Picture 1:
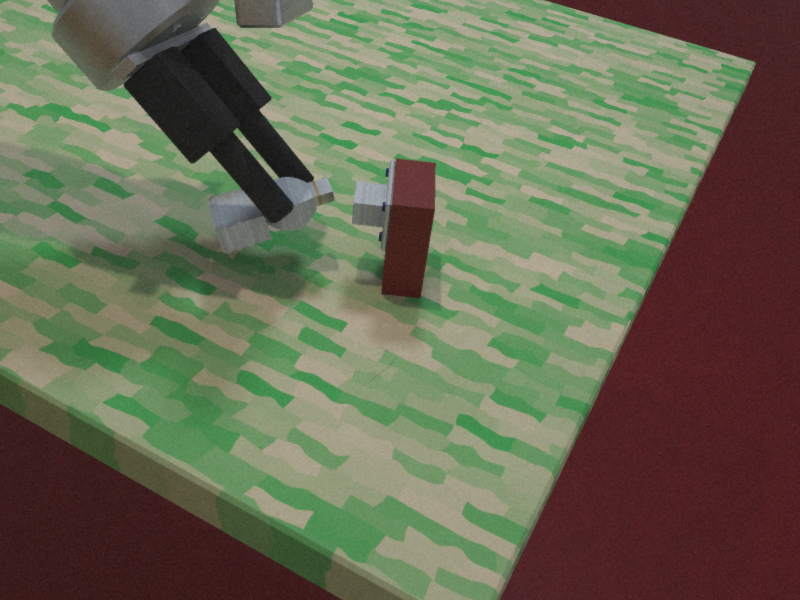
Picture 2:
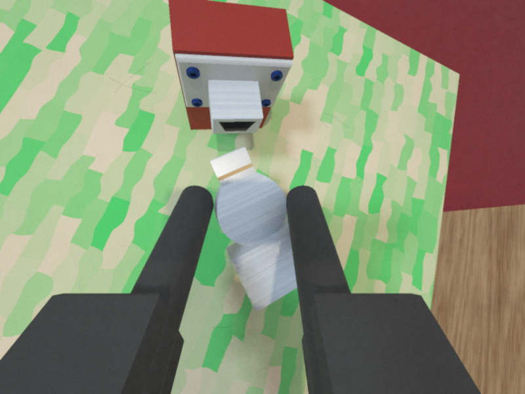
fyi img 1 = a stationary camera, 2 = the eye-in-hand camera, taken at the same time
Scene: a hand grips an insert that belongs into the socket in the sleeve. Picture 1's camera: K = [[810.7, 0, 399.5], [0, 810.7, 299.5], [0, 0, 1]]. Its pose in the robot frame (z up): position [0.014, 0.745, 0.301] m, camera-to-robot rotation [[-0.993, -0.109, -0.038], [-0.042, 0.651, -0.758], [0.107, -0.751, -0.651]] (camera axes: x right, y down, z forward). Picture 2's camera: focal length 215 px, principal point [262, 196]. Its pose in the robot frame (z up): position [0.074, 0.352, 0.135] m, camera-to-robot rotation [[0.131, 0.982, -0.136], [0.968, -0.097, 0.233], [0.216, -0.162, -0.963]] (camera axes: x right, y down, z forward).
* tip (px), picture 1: [331, 190]
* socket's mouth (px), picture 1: [354, 202]
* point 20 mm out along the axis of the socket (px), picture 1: [318, 198]
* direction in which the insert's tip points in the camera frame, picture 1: [0.94, -0.31, 0.11]
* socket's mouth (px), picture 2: [236, 126]
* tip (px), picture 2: [226, 154]
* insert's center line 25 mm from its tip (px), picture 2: [249, 206]
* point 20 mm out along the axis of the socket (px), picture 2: [242, 169]
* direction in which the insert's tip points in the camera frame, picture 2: [-0.38, -0.90, -0.20]
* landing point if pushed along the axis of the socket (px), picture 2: [222, 124]
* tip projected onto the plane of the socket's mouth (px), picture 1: [355, 192]
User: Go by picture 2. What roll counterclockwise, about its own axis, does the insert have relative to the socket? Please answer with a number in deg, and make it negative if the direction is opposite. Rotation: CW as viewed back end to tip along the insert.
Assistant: 0
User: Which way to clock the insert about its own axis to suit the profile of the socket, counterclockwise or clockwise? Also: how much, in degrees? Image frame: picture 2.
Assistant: 0°
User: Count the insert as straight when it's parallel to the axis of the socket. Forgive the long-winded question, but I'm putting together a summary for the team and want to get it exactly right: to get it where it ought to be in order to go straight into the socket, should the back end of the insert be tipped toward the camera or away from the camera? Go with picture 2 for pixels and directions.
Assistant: Toward
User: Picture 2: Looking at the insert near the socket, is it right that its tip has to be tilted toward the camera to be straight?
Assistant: No
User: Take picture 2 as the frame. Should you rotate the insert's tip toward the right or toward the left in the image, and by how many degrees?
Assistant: Toward the right, 17°
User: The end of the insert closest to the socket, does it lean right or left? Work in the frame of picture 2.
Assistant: It leans left.
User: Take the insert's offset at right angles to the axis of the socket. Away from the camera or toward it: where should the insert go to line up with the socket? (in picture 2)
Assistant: Away from it
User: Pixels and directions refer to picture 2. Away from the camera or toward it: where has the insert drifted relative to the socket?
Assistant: Toward it
